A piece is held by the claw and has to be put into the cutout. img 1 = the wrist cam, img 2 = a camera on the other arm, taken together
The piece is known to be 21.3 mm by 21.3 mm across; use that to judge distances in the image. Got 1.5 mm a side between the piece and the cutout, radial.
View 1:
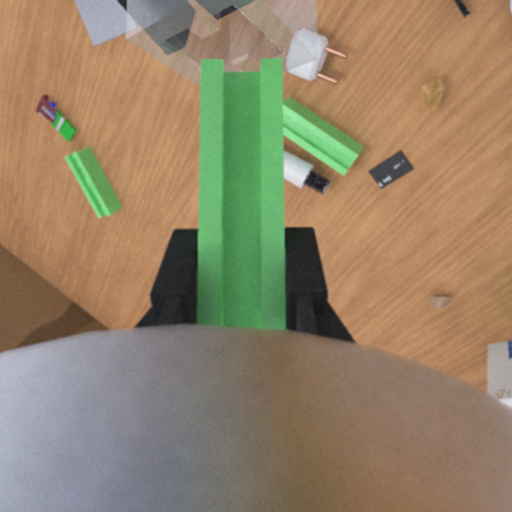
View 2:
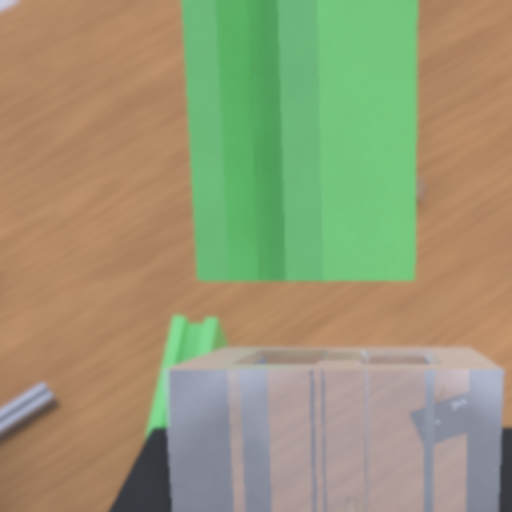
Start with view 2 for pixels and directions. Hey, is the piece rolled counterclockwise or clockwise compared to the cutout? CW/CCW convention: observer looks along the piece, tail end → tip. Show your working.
Across its tip, its midline runs from [251, 281] to [372, 280]
Matched to the cutout, that would run from [231, 281] to [386, 280]
So it's rolled about 34° clockwise
Answer: clockwise

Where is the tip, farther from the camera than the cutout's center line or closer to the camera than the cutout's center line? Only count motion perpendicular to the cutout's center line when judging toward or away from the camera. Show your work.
View 2: tip at [308, 281], cutout at [341, 356]
View 1: tip at [243, 81], cutout at [225, 49]
Let g be the gap along the axis, d the offset away from view 2's camera, and s the offset to the right in view 2
s ≈ -4.3 mm
In view 2 it looks 10.3 mm out along the axis: 1.0 g + 0.08 d = 10.3
In view 1 it looks 5.1 mm across the axis (right is positive): 0.68 d - 0.73 s = 5.1
Solving: g = 10.1 mm, d = 2.9 mm
Answer: farther
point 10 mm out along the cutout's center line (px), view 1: [225, 82]
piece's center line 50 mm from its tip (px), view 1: [243, 255]
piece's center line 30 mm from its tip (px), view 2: [303, 40]
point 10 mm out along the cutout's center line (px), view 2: [340, 281]
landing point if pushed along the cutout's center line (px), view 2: [310, 354]
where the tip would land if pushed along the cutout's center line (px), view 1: [243, 48]

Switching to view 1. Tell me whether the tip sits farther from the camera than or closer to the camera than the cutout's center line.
closer
